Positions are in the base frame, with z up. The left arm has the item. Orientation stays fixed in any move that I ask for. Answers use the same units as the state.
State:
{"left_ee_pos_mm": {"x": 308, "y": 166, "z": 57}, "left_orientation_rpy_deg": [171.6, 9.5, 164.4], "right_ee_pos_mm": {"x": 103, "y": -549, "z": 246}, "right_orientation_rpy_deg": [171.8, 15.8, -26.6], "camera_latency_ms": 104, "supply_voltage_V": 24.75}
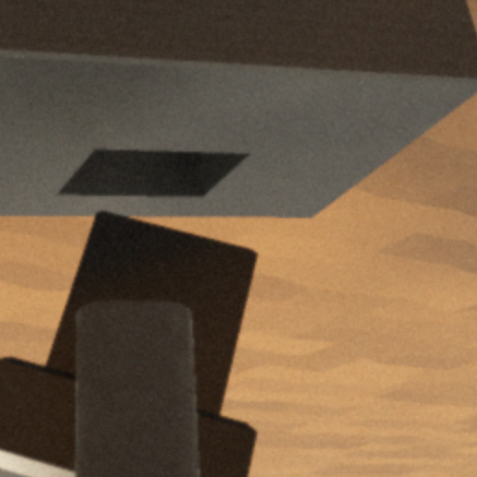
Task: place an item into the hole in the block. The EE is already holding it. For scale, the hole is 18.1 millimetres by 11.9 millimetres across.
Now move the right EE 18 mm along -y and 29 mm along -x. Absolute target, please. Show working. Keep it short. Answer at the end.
Now at {"x": 103, "y": -549, "z": 246}
Move by {"x": -29, "y": -18, "z": 0}
x: 103 - 29 = 74
y: -549 - 18 = -567
z: 246 + 0 = 246
Final answer: {"x": 74, "y": -567, "z": 246}
